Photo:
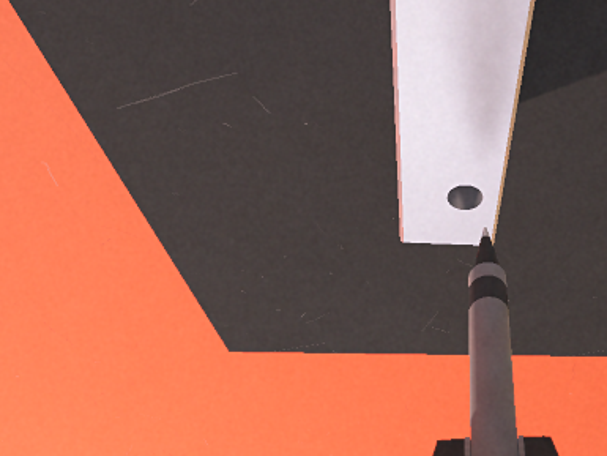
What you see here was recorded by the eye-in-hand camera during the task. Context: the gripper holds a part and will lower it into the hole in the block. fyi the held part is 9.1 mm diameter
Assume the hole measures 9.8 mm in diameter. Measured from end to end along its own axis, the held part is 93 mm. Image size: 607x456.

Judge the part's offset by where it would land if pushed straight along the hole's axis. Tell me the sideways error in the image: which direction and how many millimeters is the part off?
Right, 5.3 mm

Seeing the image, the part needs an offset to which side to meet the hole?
The left

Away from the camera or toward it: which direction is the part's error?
Toward the camera.

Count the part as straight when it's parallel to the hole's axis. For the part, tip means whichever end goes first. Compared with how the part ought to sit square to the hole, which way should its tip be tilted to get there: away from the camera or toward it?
Toward it
